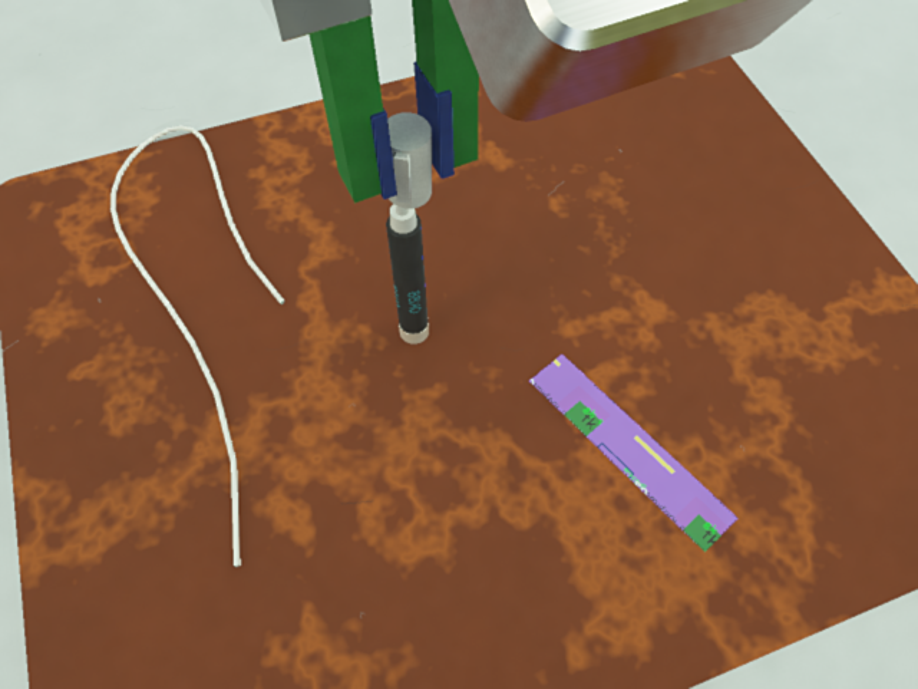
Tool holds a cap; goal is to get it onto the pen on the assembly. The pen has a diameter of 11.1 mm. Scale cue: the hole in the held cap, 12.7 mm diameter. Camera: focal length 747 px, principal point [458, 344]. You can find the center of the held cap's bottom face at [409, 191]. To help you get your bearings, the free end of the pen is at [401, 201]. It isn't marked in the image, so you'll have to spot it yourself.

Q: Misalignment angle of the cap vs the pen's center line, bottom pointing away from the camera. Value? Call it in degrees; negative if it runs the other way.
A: +3
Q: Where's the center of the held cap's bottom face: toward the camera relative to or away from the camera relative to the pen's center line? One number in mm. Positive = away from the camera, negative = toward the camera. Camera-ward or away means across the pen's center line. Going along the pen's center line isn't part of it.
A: -18.9
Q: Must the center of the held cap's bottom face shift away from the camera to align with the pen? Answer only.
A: yes
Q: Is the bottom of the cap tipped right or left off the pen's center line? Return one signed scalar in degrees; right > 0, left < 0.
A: -1
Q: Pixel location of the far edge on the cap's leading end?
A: [407, 173]
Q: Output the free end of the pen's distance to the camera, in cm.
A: 30.5 cm
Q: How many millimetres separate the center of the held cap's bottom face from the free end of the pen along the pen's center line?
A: 27.4 mm
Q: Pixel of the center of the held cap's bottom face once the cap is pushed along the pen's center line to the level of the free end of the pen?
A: [413, 238]
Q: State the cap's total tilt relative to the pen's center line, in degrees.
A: 4
